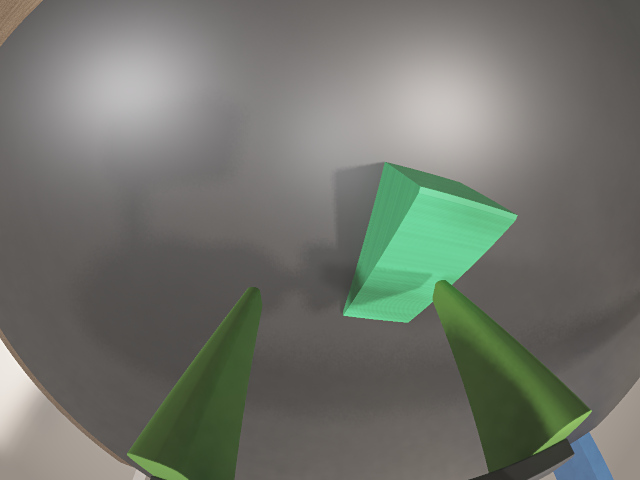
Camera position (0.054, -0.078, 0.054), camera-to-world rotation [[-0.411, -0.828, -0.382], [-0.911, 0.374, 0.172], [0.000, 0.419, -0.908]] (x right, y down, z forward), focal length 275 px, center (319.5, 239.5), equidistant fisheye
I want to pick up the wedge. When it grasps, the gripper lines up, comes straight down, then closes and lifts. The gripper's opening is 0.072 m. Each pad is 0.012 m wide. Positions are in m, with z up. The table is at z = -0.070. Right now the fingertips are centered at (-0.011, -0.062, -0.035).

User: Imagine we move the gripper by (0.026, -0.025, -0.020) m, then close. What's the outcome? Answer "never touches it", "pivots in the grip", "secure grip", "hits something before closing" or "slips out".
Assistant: hits something before closing

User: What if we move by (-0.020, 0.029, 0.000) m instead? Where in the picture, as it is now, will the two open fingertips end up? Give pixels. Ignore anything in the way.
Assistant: (231, 345) and (382, 343)

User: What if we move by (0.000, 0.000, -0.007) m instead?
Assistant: (263, 287) and (428, 281)

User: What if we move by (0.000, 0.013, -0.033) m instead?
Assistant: (252, 267) and (390, 263)
